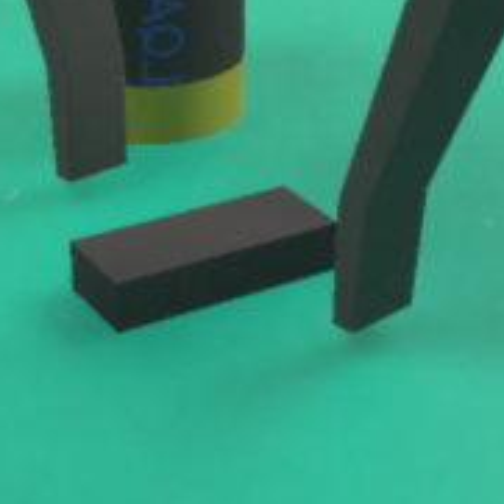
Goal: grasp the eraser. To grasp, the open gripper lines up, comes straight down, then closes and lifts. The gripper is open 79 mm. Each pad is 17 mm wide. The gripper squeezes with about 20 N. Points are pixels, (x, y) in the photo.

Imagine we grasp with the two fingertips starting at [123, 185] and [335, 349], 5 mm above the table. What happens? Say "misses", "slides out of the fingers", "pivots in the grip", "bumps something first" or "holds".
holds
